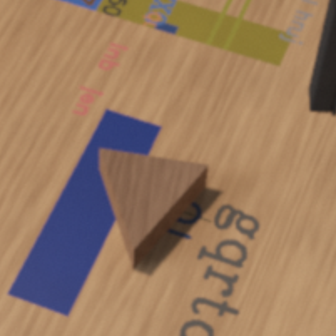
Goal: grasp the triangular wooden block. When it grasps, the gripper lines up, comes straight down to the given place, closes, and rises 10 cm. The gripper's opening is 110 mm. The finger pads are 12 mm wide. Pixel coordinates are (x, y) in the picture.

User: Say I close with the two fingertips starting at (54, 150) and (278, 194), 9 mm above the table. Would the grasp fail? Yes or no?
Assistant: No
